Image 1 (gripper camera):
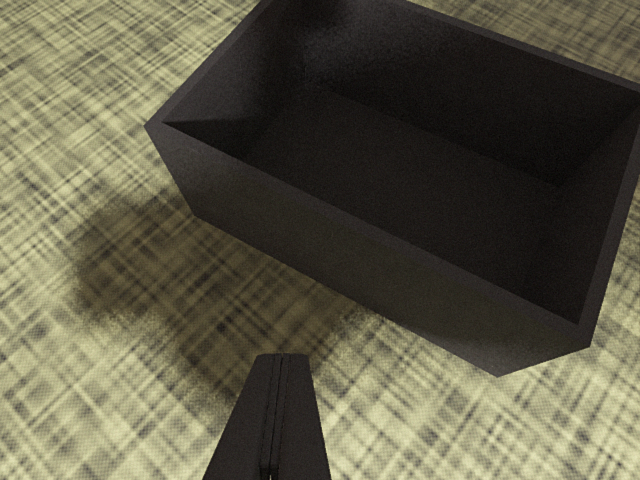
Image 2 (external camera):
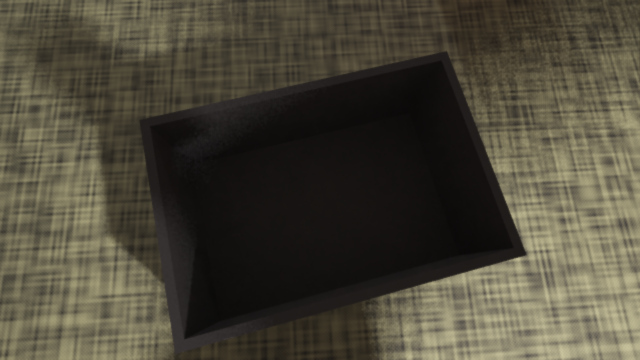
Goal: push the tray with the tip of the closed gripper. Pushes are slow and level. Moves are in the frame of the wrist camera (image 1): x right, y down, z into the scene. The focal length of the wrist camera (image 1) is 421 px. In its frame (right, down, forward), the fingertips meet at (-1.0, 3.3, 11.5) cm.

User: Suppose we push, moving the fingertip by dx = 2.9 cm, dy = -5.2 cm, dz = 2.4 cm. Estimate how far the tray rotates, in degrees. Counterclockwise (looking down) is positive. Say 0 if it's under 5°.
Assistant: 0

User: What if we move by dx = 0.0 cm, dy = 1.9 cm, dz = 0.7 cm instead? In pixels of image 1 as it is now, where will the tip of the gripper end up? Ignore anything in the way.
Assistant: (284, 419)

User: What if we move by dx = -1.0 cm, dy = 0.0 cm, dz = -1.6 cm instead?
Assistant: (234, 378)
